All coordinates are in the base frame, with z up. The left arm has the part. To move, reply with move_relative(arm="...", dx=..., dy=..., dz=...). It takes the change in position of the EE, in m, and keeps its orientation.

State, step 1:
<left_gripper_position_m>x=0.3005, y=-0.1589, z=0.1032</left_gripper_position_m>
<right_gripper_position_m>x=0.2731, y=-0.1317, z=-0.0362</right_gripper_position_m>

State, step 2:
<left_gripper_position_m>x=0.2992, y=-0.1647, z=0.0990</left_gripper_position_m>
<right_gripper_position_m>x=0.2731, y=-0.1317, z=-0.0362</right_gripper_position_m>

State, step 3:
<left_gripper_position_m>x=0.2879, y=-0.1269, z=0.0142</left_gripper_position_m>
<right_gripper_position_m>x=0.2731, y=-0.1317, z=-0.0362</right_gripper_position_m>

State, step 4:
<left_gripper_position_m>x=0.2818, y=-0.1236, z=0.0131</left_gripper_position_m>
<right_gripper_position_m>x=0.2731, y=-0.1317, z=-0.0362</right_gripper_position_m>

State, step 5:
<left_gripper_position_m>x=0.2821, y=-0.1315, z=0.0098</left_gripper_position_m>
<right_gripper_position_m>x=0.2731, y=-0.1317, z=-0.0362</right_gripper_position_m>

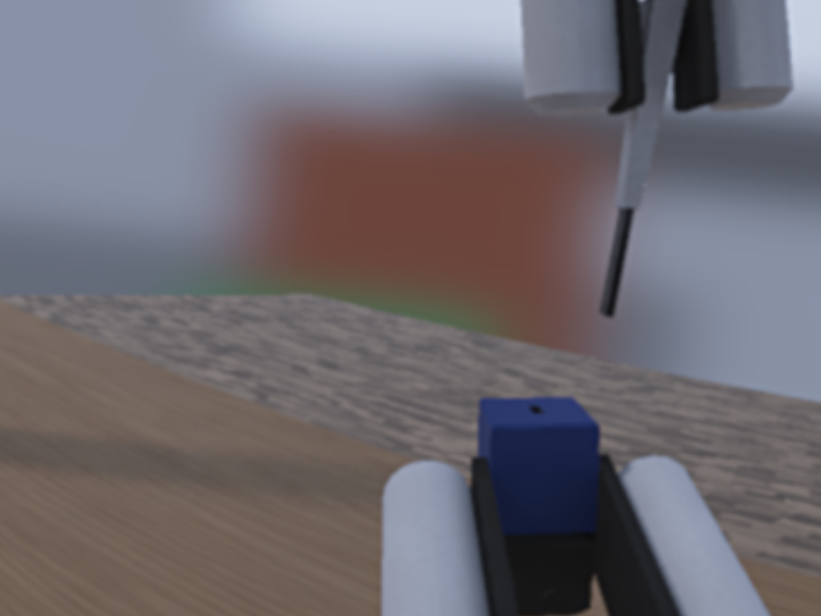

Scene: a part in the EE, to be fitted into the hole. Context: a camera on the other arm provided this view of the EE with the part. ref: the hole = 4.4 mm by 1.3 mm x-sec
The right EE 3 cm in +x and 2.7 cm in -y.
move_relative(arm="right", dx=0.0300, dy=-0.0270, dz=0.0000)
